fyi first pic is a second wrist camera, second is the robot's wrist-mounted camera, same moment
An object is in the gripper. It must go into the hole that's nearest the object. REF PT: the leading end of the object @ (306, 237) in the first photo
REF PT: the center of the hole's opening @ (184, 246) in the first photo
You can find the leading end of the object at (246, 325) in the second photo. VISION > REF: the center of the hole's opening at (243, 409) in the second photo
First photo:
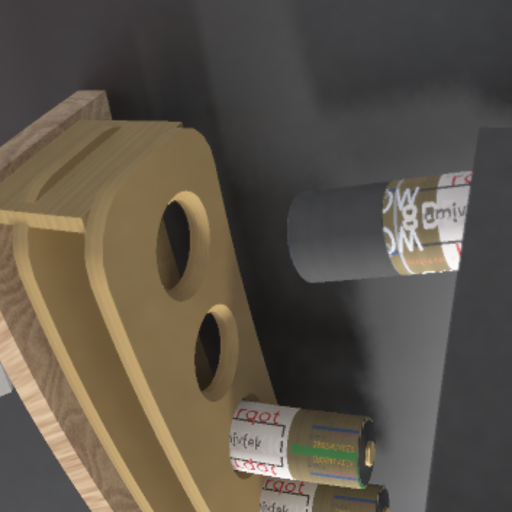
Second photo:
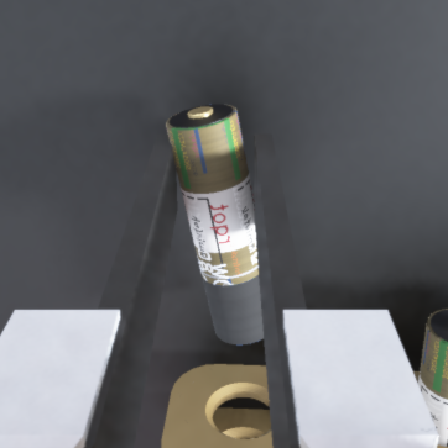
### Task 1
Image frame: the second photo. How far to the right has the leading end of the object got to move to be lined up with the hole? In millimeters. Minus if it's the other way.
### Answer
-0.5

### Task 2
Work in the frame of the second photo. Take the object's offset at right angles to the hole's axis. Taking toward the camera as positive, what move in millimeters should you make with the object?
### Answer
6.8 mm

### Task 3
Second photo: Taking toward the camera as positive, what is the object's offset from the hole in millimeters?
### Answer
-6.8 mm

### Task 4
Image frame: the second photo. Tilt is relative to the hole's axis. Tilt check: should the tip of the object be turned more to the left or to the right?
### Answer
left
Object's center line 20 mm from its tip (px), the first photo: (399, 227)
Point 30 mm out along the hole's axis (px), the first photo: (319, 257)
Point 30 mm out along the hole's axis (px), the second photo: (244, 325)
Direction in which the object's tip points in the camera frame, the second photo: [0.18, 0.91, 0.37]
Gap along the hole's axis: 25.1 mm
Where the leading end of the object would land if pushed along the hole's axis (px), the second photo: (245, 392)
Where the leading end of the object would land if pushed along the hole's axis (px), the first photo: (199, 229)

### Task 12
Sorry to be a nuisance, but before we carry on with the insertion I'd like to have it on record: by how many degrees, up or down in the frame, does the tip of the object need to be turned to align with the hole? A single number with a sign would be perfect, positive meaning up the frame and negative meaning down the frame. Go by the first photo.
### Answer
+8°

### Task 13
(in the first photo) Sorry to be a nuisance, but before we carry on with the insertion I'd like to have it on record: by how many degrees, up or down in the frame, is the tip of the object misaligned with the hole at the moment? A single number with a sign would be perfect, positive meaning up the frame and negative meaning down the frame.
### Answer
-8°
